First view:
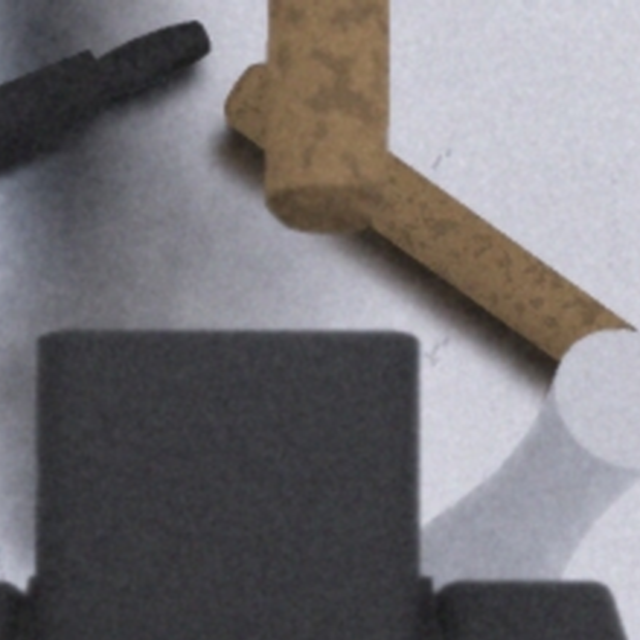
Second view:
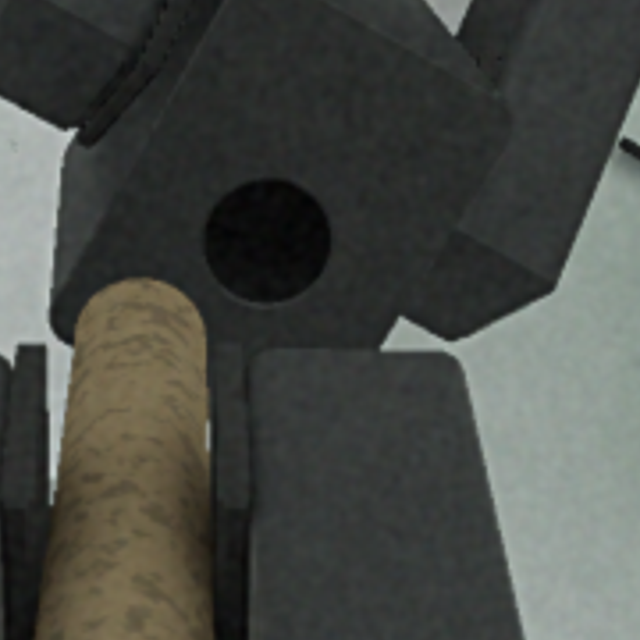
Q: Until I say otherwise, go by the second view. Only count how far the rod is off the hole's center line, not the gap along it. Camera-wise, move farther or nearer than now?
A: Nearer
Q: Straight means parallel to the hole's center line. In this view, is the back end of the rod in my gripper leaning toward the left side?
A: Yes
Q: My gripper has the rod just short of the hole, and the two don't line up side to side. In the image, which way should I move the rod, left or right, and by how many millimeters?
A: Right, 11 mm
